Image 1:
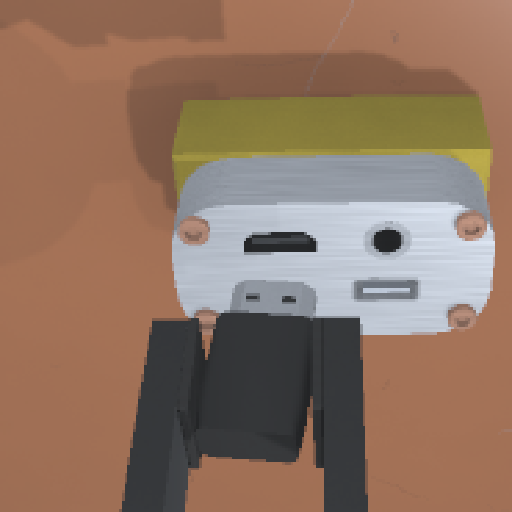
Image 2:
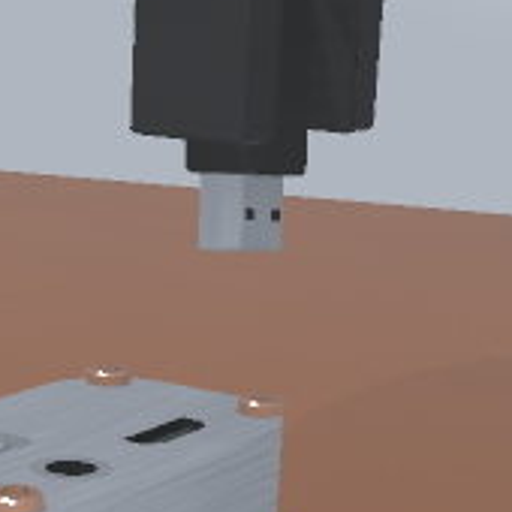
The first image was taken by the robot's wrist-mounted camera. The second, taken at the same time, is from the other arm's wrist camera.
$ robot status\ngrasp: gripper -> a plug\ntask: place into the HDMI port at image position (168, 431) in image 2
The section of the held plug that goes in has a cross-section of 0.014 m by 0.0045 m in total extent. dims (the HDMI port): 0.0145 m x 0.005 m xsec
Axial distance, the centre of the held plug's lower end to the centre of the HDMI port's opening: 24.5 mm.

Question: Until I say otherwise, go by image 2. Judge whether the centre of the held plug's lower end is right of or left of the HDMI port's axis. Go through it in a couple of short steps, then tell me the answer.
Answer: Leading end at (245, 250), HDMI port at (168, 431)
Gap along the axis ≈ 24.5 mm
Pushed straight in, it lands at (233, 447)
Its miss has a component of 65.9 px right
Scale that way ≈ 7.97 px/mm
Offset = 65.9 / 7.97 = 8.3 mm
Answer: right
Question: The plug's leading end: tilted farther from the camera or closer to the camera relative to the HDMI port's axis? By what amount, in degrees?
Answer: closer, 8 degrees
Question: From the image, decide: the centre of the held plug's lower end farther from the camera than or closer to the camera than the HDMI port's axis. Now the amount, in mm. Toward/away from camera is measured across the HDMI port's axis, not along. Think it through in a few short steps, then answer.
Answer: Image 2: leading end at (245, 250), HDMI port at (168, 431)
Image 1: leading end at (275, 288), HDMI port at (279, 242)
Let g be the gap along the axis, d the offset away from image 2's camera, and s the offset to the right in image 2
s ≈ 8.3 mm
In image 2 it looks 22.0 mm out along the axis: 0.96 g + 0.26 d - 0.01 s = 22.0
In image 1 it looks -0.3 mm across the axis (right is positive): -0.81 d - 0.59 s = -0.3
Solving: g = 24.5 mm, d = -5.7 mm
Answer: closer, 5.7 mm
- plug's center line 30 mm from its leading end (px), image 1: (248, 435)
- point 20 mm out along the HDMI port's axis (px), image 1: (275, 312)
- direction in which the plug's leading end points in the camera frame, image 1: [0.07, -0.74, 0.67]
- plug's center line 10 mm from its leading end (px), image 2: (247, 165)
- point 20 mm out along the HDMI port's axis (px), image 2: (175, 275)
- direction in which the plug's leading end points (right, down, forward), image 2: [-0.02, 0.99, 0.15]
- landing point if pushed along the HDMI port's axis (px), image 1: (280, 202)
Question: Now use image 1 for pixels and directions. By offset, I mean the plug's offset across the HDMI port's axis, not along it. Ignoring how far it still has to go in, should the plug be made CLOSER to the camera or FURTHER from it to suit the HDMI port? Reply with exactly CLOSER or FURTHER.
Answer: FURTHER
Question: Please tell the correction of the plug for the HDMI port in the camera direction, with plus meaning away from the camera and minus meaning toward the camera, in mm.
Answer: +10.0 mm
